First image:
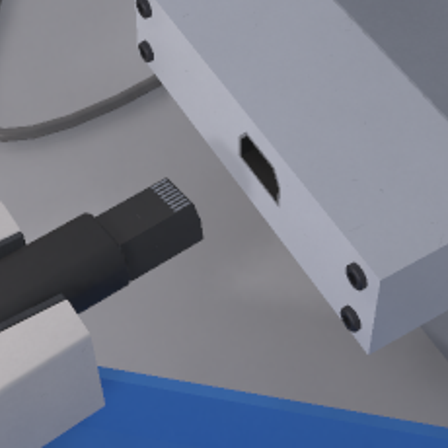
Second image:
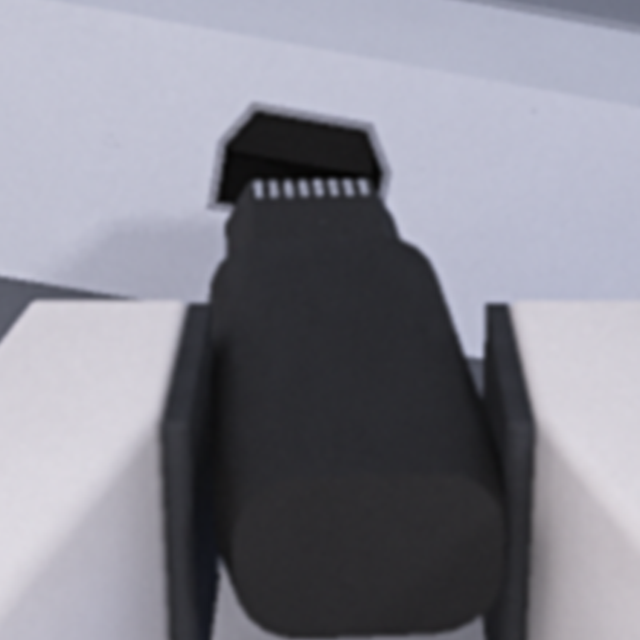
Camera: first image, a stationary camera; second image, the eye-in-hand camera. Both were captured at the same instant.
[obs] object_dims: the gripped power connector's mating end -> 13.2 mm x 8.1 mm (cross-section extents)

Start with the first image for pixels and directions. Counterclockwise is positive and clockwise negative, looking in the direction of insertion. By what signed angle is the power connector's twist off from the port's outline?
+10°

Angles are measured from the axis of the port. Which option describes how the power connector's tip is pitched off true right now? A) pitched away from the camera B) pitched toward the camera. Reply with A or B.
A

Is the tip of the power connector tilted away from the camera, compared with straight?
Yes

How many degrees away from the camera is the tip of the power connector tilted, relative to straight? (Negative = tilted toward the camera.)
3°

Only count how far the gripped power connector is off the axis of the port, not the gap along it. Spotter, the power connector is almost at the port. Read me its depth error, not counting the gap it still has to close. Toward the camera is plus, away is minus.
+1 mm

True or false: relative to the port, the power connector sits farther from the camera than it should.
False

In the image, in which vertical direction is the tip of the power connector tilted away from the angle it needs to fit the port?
Up
